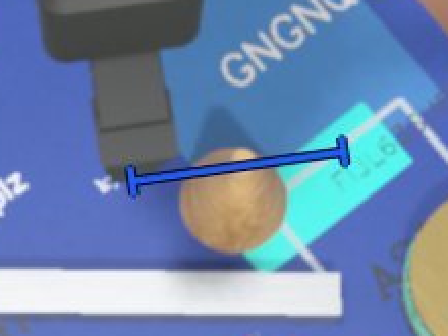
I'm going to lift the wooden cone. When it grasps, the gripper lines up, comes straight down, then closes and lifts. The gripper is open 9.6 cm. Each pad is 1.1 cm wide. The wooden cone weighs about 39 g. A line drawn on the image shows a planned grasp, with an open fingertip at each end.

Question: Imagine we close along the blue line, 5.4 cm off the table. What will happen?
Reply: It's held firmly, and lifts cleanly.
